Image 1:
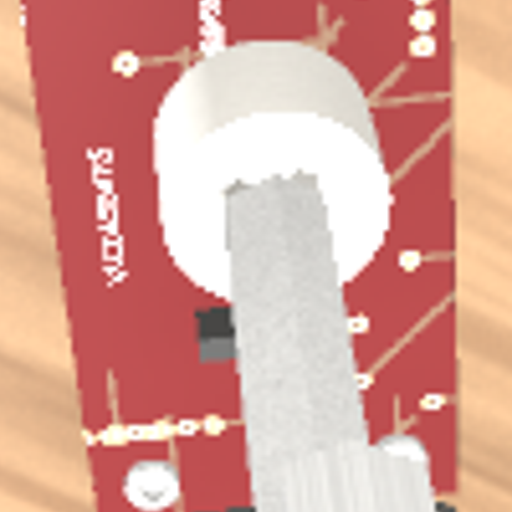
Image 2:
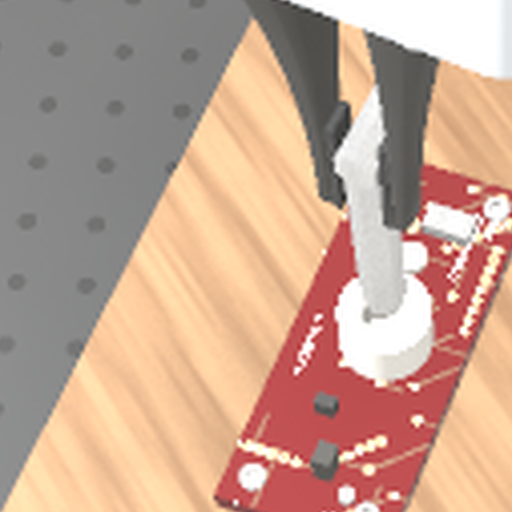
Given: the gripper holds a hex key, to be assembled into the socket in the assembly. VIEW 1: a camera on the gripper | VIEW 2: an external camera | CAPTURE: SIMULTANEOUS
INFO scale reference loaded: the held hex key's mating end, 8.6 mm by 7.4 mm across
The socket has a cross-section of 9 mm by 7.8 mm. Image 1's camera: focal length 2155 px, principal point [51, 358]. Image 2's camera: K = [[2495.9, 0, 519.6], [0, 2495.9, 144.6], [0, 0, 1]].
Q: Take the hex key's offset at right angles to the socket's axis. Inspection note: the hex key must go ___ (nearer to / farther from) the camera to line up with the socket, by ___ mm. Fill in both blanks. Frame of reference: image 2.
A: Nearer to, 1.4 mm

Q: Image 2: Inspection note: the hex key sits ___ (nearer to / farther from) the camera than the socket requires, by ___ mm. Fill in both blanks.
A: Farther from, 1.4 mm

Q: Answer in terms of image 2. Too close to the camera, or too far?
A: Too far.
